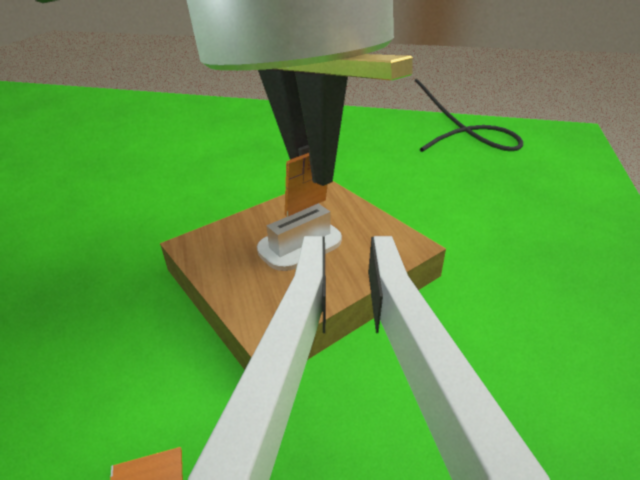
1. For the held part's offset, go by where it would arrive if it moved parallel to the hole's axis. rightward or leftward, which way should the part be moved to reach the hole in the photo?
leftward
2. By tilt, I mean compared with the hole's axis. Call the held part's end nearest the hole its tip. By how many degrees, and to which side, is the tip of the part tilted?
5.5° to the left
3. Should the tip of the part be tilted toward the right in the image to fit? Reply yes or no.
yes
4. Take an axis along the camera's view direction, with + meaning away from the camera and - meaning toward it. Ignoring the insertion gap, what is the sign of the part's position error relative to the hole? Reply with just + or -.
+
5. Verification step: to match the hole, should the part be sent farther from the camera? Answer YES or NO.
NO
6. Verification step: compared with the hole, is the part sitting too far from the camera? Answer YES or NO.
YES
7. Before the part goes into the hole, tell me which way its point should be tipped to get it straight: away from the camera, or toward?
Toward
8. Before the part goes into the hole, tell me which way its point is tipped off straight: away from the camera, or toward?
Away
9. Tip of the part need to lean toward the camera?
Yes
